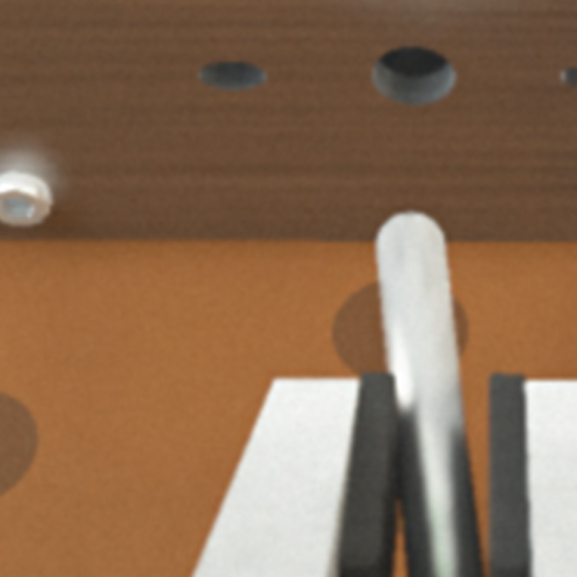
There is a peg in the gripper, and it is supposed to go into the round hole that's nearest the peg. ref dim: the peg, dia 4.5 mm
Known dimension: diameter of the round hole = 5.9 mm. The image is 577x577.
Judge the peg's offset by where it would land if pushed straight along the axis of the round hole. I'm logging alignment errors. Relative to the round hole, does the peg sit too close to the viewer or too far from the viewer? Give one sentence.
It sits too far from the viewer.
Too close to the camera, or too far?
Too far.
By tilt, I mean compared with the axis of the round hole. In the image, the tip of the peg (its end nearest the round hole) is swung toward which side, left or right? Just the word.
left
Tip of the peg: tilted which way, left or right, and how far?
6° to the left
